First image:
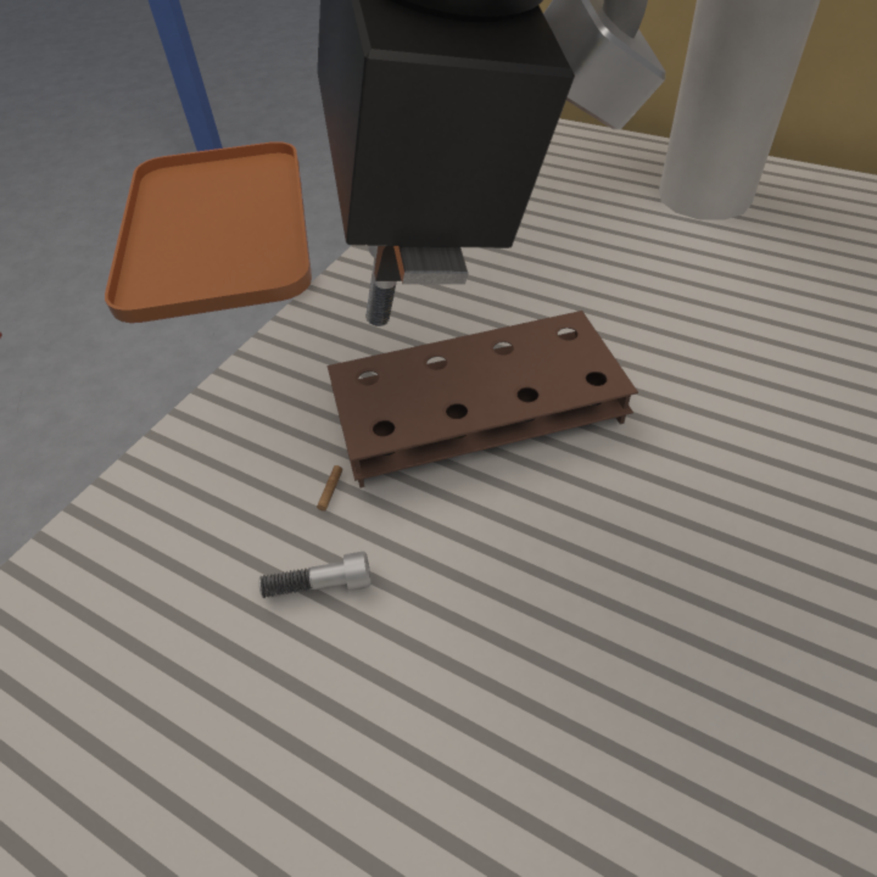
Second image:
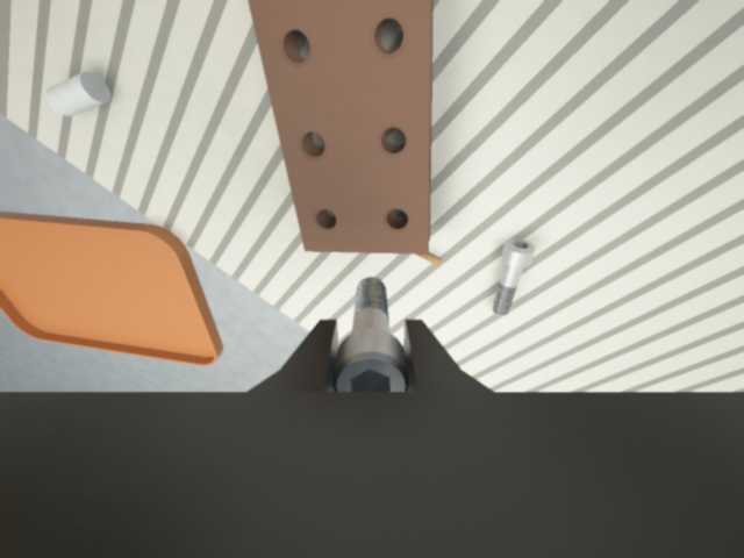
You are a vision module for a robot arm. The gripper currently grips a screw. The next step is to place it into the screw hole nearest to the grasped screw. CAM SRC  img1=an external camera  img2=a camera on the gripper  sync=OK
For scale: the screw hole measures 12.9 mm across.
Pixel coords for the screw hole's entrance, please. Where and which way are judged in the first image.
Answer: [383, 427]
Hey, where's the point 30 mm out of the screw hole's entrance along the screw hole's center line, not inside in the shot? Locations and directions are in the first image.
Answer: [377, 389]
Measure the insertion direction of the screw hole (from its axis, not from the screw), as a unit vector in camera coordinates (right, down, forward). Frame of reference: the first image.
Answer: [0.05, 0.66, 0.75]
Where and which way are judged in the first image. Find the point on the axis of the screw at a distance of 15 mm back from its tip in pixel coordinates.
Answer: [381, 296]
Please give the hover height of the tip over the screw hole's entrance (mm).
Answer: 76.8 mm
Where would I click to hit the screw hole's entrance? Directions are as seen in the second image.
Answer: [397, 220]
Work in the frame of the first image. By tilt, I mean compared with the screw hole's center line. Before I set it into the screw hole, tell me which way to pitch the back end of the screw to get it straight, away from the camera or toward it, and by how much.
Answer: Away from the camera by 11°
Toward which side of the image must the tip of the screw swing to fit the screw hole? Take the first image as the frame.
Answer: Right
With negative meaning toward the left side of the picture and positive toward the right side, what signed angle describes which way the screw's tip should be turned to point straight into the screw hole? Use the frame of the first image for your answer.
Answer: +12°
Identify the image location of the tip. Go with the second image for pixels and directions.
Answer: [371, 290]
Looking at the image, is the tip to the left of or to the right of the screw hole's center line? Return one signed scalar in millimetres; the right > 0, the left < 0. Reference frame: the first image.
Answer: 5.4
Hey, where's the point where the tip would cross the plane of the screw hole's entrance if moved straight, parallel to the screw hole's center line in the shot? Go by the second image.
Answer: [396, 211]
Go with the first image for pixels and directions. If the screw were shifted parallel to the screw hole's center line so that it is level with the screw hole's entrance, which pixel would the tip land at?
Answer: [393, 425]
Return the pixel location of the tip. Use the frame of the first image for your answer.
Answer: [377, 318]
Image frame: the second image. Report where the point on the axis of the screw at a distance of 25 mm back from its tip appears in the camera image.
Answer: [371, 322]
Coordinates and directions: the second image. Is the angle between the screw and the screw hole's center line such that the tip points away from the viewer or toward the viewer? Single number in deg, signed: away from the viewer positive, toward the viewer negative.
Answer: 14
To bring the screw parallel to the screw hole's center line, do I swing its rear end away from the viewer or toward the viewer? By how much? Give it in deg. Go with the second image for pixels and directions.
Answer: Away, 14°
